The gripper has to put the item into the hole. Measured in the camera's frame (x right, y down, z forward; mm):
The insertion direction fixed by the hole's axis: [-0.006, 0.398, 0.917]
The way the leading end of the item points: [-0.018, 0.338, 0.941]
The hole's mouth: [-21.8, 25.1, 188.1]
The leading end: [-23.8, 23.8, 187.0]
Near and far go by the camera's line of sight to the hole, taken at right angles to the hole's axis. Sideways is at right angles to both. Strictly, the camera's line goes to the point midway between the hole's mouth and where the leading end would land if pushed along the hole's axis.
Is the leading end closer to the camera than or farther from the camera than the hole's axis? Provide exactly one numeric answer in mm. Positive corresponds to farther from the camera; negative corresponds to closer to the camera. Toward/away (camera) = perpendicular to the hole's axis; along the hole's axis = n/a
1.4
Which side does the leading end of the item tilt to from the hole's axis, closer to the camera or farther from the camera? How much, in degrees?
farther, 4°
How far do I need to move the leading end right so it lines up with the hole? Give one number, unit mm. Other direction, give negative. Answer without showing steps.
1.6
